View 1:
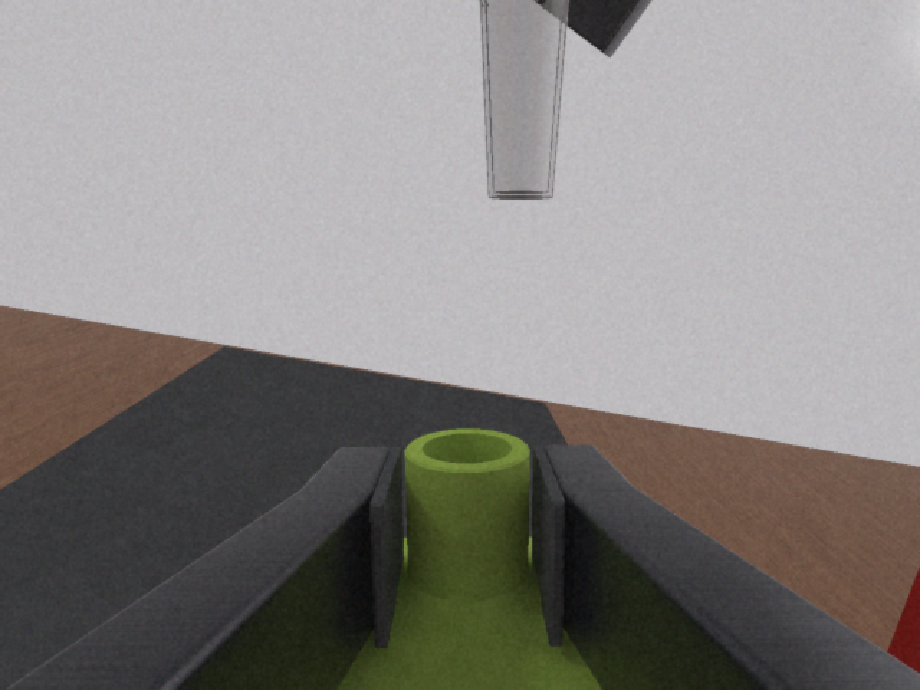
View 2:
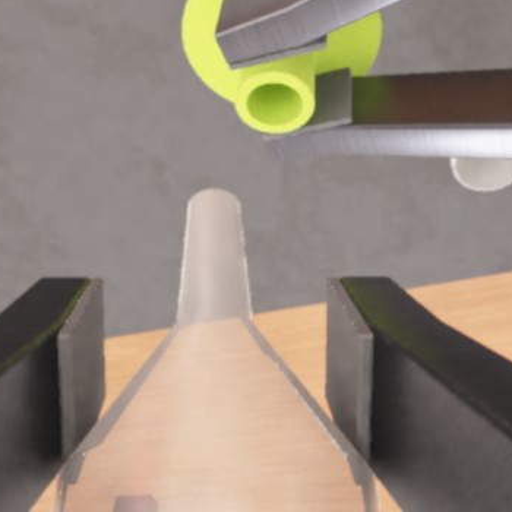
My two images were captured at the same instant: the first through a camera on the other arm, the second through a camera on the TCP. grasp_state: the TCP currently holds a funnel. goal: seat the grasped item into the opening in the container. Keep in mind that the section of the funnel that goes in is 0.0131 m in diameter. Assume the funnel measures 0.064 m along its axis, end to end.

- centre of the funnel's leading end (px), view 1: (520, 197)
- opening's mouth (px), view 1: (467, 447)
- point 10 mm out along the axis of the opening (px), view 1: (466, 385)
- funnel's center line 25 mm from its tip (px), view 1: (523, 24)
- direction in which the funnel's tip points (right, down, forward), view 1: [0.00, 0.95, 0.30]
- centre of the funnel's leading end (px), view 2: (214, 207)
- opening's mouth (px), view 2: (274, 104)
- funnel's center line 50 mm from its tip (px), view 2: (215, 459)
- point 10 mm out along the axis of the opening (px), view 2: (272, 132)
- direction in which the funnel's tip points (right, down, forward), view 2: [0.01, -0.68, 0.73]
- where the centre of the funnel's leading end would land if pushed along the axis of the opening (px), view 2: (232, 85)
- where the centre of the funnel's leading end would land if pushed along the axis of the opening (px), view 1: (518, 431)

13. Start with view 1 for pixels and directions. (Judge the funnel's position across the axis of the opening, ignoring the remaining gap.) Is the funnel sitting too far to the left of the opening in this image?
No

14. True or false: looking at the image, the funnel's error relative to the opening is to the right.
True

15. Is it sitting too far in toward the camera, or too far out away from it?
Too far out away from it

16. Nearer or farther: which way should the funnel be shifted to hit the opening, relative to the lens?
Nearer

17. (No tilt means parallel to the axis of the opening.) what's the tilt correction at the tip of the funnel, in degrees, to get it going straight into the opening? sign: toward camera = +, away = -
+7°

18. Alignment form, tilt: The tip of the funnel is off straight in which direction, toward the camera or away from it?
The tip is off straight by 7° away from the camera.
